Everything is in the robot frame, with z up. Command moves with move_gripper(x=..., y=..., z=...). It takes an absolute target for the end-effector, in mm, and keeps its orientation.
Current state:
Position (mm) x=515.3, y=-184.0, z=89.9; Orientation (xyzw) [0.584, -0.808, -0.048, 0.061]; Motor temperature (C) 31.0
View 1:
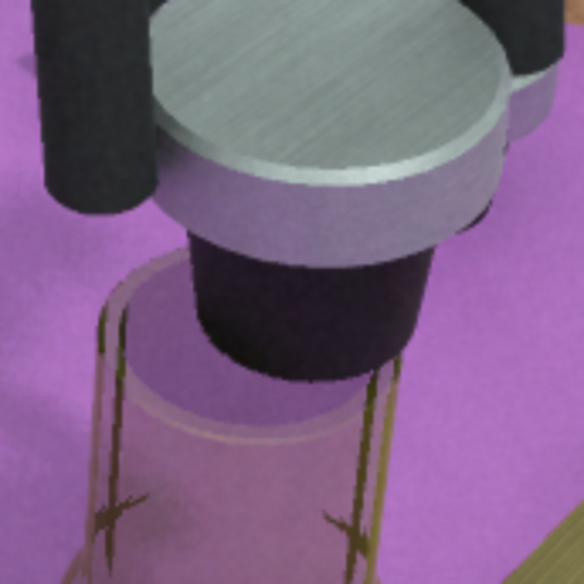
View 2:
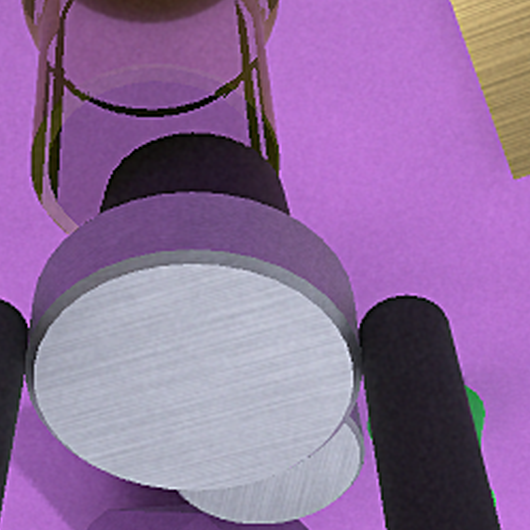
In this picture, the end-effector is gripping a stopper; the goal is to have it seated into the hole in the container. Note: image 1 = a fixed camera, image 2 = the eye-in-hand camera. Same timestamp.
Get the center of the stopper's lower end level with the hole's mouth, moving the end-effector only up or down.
move_gripper(x=515.3, y=-184.0, z=85.9)

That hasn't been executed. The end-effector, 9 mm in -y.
move_gripper(x=515.3, y=-193.0, z=89.9)
